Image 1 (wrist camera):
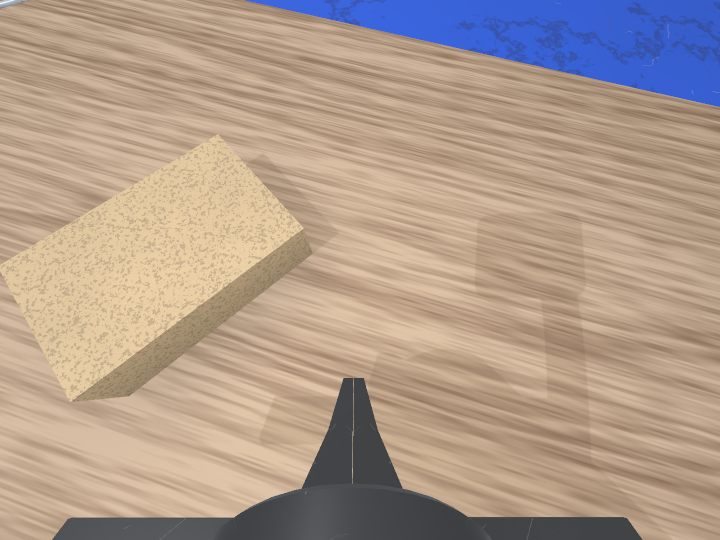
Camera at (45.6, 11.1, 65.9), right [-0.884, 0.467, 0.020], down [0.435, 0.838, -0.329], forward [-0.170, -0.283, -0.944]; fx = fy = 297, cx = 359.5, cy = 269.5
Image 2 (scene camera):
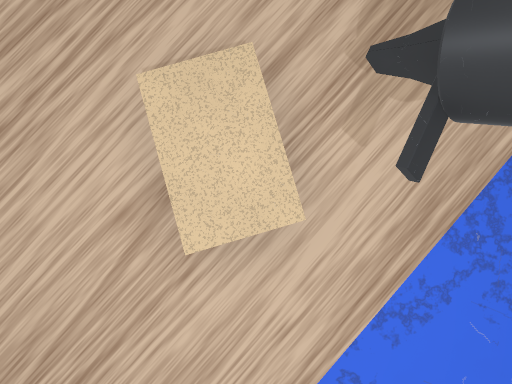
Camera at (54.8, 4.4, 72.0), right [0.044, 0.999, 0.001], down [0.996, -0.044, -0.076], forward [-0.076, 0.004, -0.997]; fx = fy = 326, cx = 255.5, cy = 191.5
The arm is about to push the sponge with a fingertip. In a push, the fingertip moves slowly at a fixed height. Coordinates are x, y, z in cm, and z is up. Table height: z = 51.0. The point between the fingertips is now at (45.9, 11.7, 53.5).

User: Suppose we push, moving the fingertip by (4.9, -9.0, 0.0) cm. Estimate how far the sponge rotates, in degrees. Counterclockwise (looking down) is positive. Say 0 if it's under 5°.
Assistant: 0

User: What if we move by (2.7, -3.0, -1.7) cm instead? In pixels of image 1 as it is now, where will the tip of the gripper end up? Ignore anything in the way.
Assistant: (271, 356)

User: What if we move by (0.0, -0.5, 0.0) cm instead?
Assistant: (347, 380)
